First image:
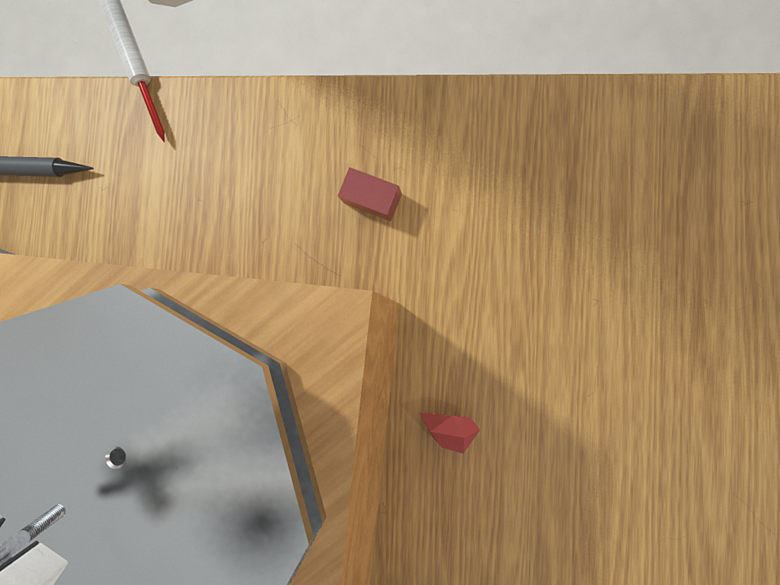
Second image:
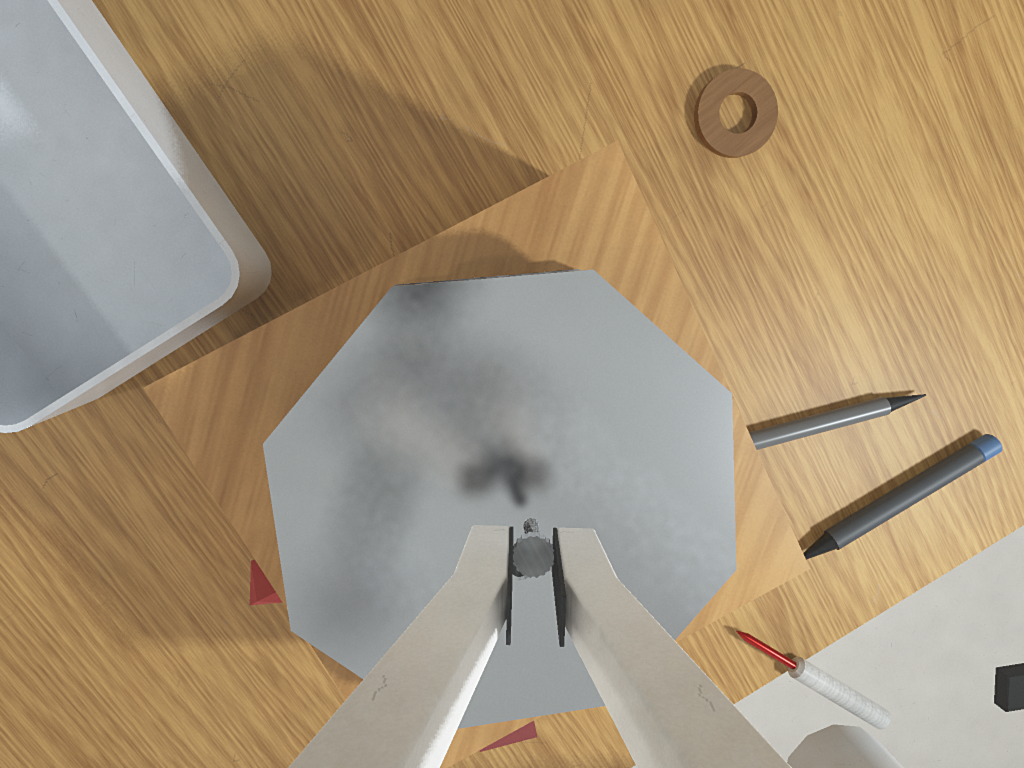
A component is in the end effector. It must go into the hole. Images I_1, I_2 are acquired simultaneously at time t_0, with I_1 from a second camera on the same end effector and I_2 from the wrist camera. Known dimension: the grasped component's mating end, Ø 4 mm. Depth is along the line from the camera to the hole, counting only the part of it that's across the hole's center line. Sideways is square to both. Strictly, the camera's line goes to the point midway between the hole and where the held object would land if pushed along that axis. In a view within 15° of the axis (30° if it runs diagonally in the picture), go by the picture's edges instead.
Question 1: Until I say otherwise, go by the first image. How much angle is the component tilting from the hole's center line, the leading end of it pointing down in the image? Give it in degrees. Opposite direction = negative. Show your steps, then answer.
Leading end at [59, 510]
20 mm back along its center line: [4, 550]
If it were straight, that would be at [0, 537]
The difference has a component of 13.7 px down in the image
At about 4.07 px/mm, that's 13.7 / 4.07 = 3.4 mm
Its tail end leans asin(3.4 / 20) = 10° that way, so its leading end points up in the image
So: -10
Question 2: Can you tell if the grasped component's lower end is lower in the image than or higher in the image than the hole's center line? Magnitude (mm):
lower, 7.8 mm
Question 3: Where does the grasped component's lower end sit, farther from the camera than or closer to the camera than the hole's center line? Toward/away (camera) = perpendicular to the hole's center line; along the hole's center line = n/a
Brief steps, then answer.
The first image: leading end at [59, 510], hole at [115, 457]
The second image: leading end at [531, 524], hole at [520, 569]
Let g be the gap along the axis, d the offset away from the first image's camera, and s the offset downward in the first image
s ≈ 7.8 mm
In the first image it looks 17.1 mm out along the axis: 0.58 g + 0.81 d - 0.03 s = 17.1
In the second image it looks -9.8 mm out along the axis: 0.44 g - 0.58 d - 0.69 s = -9.8
Solving: g = 9.3 mm, d = 14.7 mm
So: farther
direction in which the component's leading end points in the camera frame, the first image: [0.07, -0.09, 0.99]
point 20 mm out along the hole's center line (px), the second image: [530, 603]
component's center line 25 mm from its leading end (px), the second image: [533, 554]
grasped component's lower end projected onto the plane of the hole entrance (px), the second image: [525, 512]
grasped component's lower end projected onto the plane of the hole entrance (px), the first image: [82, 499]
